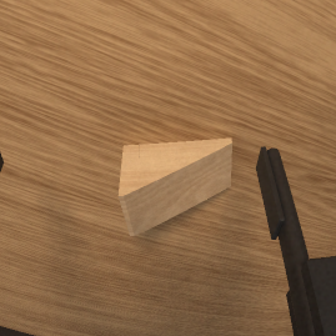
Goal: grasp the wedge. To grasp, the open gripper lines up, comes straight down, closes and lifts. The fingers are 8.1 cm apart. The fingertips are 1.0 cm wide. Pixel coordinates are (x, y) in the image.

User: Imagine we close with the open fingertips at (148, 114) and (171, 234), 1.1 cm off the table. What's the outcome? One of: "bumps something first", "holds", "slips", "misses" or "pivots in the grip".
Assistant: holds
